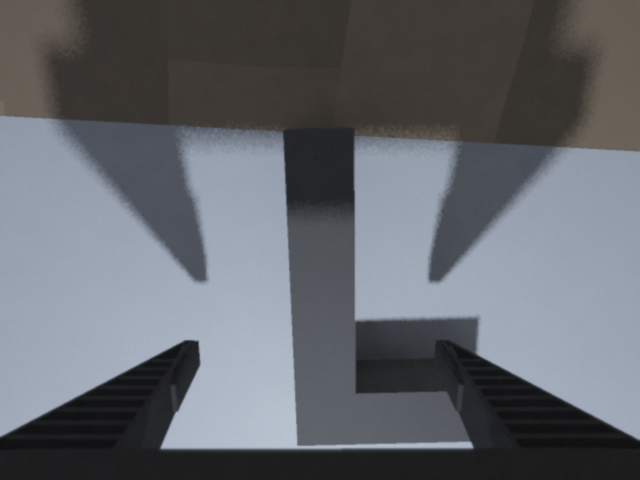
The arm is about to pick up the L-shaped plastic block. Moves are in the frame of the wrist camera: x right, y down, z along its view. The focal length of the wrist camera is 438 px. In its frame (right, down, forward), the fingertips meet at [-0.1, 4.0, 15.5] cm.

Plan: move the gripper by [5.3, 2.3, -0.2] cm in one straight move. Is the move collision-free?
Yes.
